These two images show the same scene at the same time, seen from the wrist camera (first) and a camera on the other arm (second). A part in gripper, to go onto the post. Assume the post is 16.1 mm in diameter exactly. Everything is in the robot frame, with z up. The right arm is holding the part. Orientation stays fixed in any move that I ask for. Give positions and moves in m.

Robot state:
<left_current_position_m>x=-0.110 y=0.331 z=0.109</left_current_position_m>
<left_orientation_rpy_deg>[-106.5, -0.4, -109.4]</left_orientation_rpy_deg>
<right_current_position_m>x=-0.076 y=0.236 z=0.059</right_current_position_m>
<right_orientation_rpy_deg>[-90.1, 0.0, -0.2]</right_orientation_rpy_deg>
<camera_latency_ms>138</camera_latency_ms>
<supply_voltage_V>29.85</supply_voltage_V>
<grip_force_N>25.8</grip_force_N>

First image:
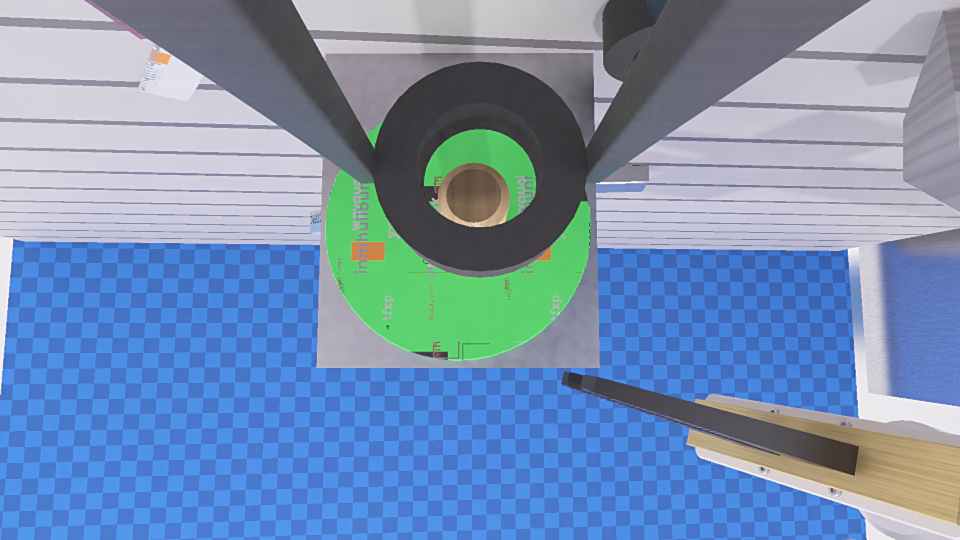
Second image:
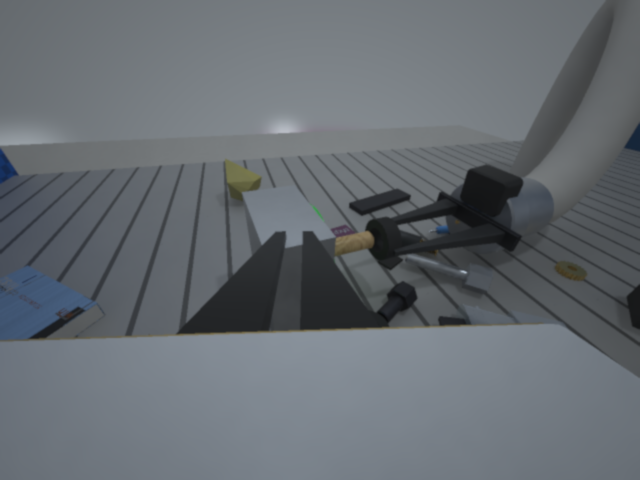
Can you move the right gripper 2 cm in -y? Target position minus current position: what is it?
x=0.000 y=-0.020 z=0.000
